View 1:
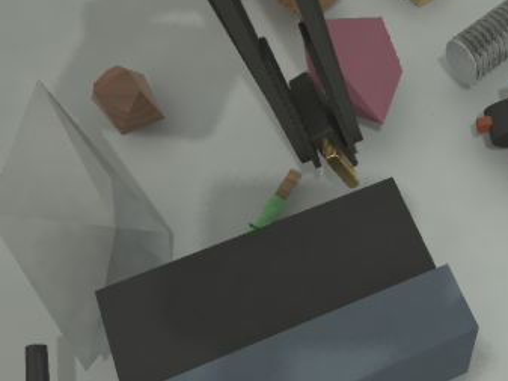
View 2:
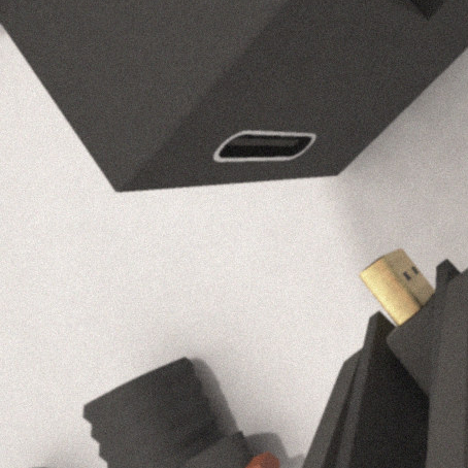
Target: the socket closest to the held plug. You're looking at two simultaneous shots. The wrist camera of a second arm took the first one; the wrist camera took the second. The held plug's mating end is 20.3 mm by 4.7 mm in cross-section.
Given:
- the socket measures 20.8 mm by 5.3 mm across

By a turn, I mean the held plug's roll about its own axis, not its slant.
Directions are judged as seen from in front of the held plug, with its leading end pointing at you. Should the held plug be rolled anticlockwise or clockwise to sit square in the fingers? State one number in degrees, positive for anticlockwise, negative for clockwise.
-11

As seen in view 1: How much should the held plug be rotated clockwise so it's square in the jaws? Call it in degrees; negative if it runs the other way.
11

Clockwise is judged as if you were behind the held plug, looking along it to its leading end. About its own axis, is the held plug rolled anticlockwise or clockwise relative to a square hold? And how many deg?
clockwise, 11°
